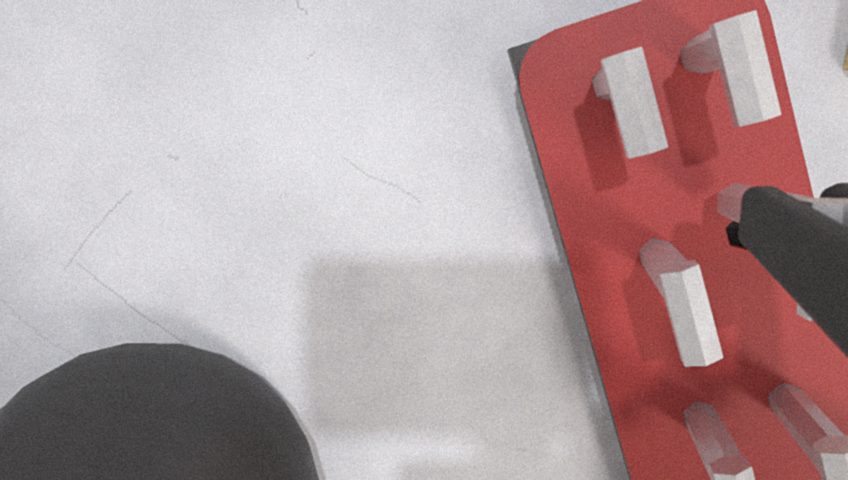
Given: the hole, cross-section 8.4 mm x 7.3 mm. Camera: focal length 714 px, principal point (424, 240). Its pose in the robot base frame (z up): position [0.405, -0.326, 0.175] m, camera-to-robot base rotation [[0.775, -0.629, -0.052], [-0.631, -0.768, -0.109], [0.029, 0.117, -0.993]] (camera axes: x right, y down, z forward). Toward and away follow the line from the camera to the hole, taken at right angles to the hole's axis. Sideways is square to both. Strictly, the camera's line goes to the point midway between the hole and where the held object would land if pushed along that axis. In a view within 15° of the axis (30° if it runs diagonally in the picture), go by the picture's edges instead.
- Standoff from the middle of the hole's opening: 8.7 mm
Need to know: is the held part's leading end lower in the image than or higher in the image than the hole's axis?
Higher
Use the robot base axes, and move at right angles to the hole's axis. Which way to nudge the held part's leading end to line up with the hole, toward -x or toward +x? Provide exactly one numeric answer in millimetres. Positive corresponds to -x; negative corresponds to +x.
1.2
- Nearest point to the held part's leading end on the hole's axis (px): (755, 239)
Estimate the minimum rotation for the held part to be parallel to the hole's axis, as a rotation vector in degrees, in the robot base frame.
[-2, -5, 0]
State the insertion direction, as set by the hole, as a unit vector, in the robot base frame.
[0.18, -0.07, -0.98]
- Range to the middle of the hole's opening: 17.3 cm
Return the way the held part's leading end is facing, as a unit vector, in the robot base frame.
[0.09, -0.04, -0.99]
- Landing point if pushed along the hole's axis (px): (723, 197)
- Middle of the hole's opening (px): (744, 232)
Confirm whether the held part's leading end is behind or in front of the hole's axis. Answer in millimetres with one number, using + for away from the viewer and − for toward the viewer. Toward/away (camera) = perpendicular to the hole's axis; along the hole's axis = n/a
-8.0
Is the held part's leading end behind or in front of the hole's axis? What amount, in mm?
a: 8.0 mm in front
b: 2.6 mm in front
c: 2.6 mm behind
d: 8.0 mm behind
a
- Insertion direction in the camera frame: [0.16, -0.17, 0.97]
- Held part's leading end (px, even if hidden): (733, 201)
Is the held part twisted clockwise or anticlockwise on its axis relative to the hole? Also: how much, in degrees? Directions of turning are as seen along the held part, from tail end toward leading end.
Clockwise, 15 degrees
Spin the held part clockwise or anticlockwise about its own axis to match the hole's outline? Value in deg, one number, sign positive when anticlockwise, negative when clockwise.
15
